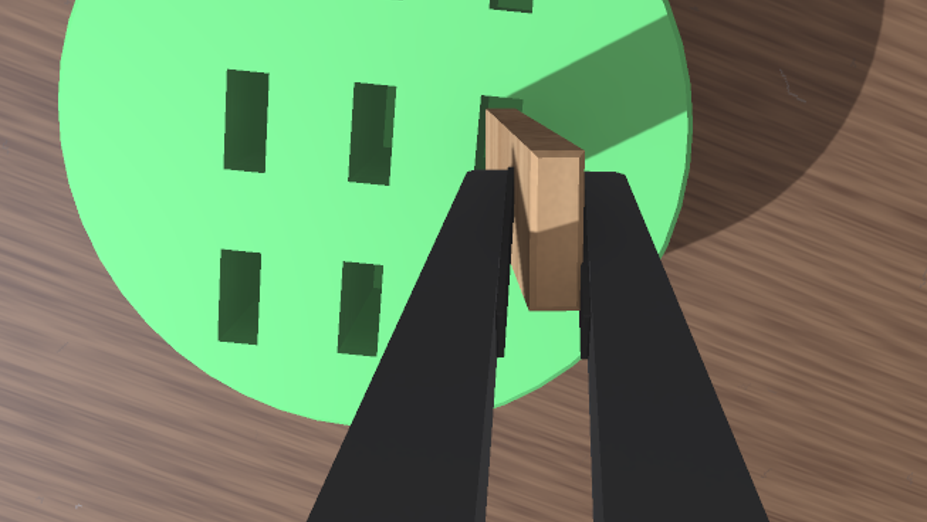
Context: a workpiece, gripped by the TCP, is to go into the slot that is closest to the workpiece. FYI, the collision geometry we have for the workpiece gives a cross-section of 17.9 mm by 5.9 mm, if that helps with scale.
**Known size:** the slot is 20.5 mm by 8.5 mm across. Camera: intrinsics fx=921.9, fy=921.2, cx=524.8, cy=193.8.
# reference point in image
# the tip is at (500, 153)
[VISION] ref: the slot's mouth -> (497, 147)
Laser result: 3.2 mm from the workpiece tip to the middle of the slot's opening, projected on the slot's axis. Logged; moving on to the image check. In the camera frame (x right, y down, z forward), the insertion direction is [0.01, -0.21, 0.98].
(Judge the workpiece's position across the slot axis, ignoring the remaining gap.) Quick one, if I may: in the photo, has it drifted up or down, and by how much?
Down, 1 mm
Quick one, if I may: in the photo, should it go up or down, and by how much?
Up, 1 mm
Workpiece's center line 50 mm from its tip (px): (525, 187)
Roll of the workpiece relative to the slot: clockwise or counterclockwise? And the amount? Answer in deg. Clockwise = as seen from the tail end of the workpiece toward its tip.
Counterclockwise, 5°
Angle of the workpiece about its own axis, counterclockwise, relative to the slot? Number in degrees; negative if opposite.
5
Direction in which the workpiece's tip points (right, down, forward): [-0.10, -0.15, 0.98]
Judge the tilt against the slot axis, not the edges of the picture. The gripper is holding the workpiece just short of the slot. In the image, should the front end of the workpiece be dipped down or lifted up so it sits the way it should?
up
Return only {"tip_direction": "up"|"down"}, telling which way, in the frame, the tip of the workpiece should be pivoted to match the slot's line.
{"tip_direction": "up"}
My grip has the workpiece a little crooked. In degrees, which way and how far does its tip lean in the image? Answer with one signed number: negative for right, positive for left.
6°
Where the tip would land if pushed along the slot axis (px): (500, 150)
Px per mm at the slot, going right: 4.9
